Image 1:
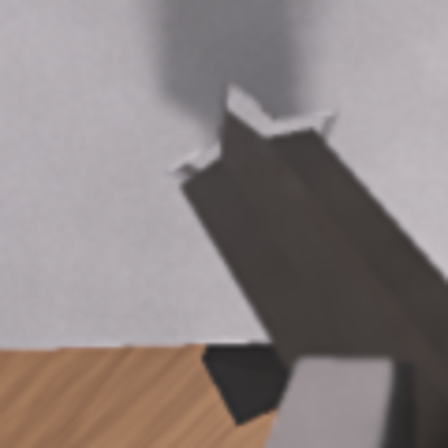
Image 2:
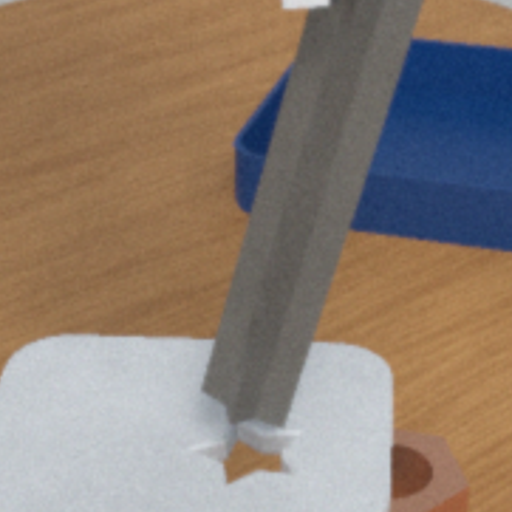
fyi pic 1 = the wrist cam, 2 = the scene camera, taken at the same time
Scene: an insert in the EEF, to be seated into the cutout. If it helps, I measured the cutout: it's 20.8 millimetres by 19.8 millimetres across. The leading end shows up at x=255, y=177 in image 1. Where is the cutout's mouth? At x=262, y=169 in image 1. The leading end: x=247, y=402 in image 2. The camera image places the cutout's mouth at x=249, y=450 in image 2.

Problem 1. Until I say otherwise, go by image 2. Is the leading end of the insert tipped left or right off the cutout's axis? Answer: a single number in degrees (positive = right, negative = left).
-15
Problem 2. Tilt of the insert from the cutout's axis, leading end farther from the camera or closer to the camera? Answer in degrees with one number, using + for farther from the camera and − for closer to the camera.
1
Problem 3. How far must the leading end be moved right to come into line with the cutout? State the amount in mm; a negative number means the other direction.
0.2
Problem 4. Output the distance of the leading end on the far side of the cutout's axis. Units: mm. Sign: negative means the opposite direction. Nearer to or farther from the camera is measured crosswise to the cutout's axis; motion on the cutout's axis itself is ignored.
2.2
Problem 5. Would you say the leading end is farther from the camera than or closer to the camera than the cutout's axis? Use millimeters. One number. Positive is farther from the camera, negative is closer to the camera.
2.2
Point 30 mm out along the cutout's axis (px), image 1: x=251, y=255
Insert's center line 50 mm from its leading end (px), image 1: x=367, y=333
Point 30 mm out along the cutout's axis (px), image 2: x=246, y=317
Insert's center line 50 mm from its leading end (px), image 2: x=317, y=173
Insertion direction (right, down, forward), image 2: [0.00, 0.82, 0.57]
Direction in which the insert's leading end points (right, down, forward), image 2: [-0.26, 0.79, 0.56]
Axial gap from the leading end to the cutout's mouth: 9.7 mm
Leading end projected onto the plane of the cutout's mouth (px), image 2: x=248, y=443
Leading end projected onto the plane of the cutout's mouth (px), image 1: x=258, y=152
